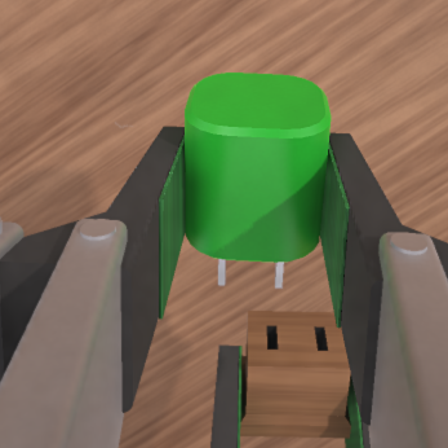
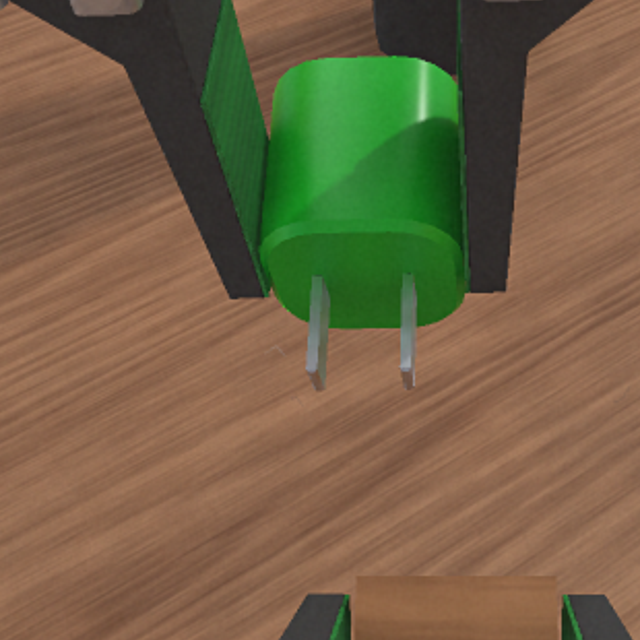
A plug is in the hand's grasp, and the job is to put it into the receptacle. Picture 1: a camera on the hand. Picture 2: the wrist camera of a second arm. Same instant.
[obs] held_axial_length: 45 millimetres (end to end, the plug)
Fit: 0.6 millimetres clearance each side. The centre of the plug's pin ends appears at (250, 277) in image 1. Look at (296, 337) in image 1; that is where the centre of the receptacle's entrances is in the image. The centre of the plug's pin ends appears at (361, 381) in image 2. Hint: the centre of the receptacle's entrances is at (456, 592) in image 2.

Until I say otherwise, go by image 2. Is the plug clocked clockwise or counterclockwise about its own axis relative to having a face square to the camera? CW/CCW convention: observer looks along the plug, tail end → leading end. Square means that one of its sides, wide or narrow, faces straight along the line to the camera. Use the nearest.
Clockwise
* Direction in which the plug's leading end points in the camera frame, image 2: [0.00, 0.94, -0.35]
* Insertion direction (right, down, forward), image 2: [0.00, 0.94, -0.35]

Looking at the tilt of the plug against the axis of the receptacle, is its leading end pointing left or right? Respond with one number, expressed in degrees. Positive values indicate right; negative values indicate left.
0
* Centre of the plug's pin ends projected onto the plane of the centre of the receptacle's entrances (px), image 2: (353, 575)
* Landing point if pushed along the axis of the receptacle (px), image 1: (246, 367)
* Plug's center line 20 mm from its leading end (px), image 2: (366, 257)
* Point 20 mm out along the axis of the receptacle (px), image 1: (301, 276)

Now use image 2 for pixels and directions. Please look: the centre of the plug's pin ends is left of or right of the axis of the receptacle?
Left
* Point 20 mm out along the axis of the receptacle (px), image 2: (456, 455)

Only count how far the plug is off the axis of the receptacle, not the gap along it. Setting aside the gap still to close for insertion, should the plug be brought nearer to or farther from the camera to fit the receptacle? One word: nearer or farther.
farther

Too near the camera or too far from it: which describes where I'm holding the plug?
Too near the camera.
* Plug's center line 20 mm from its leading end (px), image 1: (253, 203)
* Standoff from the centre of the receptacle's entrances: 27.4 mm
